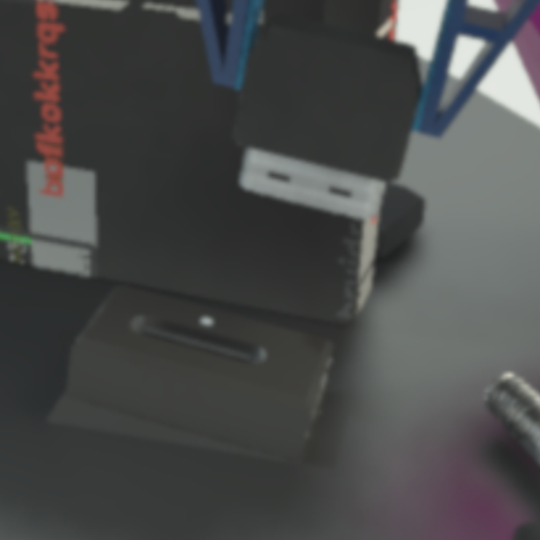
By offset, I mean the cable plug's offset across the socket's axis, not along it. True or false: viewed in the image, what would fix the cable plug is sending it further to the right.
False
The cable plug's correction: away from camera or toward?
Toward the camera.
